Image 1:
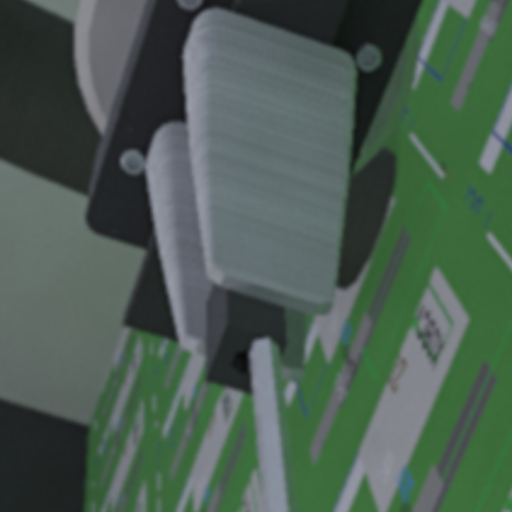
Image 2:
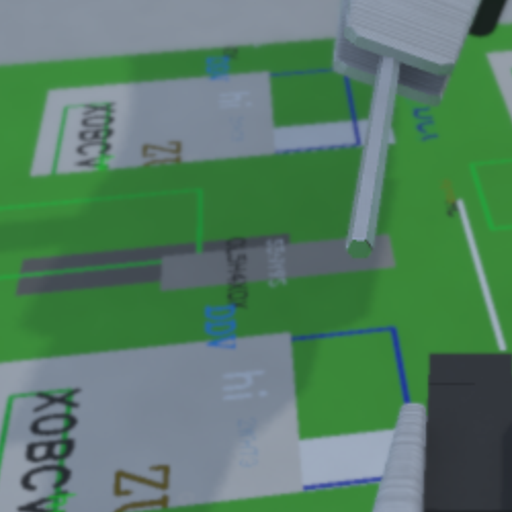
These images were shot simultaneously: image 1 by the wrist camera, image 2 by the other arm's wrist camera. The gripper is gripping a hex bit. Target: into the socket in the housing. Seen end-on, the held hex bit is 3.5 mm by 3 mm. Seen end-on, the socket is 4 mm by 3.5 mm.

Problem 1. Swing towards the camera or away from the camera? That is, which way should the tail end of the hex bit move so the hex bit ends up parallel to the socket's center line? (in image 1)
Towards
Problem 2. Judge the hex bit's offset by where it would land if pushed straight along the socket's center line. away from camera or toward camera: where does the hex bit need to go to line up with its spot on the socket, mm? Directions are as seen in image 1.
away from camera, 14.1 mm
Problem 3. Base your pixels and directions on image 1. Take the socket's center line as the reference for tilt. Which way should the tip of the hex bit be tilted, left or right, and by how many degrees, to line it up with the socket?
Right, 2 degrees
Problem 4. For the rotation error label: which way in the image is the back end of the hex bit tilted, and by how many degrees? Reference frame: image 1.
Right, 2°
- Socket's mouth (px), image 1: (245,362)
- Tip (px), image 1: (264,349)
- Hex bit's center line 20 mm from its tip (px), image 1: (273,441)
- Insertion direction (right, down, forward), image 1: [-0.01, -0.51, 0.86]
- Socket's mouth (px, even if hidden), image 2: (470,383)
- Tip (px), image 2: (359,249)
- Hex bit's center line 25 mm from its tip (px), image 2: (374,154)
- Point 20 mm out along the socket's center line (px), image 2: (471,280)
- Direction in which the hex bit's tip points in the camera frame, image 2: [-0.03, 0.53, -0.85]
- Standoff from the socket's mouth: 22.6 mm
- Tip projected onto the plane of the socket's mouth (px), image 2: (344,363)
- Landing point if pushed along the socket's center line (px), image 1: (260,267)
